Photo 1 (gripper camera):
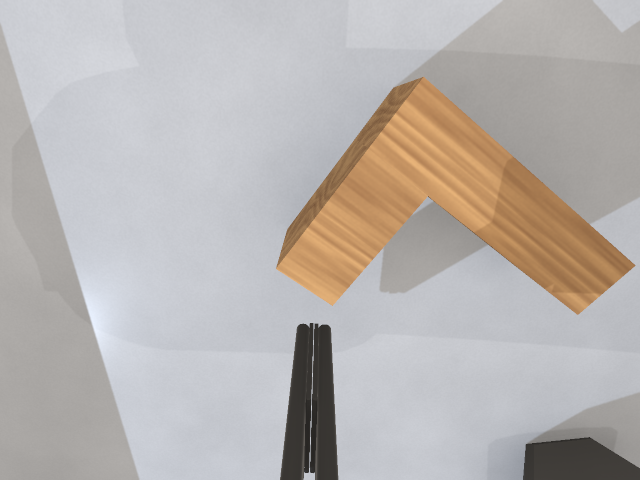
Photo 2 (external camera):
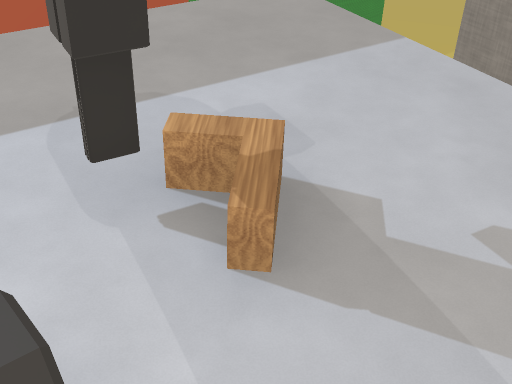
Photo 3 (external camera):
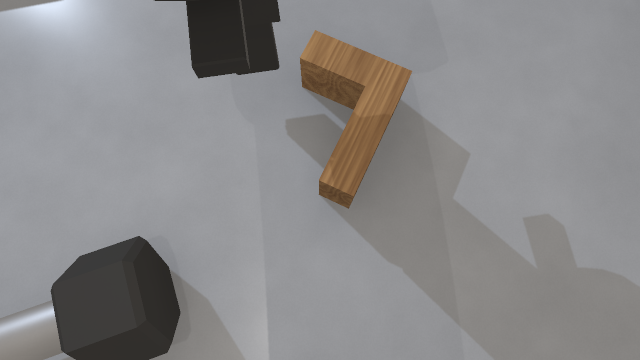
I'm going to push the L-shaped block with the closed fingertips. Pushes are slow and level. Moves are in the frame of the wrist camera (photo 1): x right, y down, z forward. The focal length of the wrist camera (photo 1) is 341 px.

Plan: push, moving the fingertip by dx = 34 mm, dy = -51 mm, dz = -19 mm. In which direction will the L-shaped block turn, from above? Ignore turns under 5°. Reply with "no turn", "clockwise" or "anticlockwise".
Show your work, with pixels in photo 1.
The push goes from (313, 354) to (441, 180).
In photo 1, it goes mostly up.
The center of mass is at (434, 202). Projected to the push's height, it's at (443, 209).
The push's line passes left of the center of mass.
Pushing up, left of the center of mass, turns it clockwise.
Answer: clockwise

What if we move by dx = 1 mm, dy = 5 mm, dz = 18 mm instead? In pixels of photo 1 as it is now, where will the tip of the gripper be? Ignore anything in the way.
(316, 351)

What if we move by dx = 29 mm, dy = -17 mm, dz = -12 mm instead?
(414, 308)
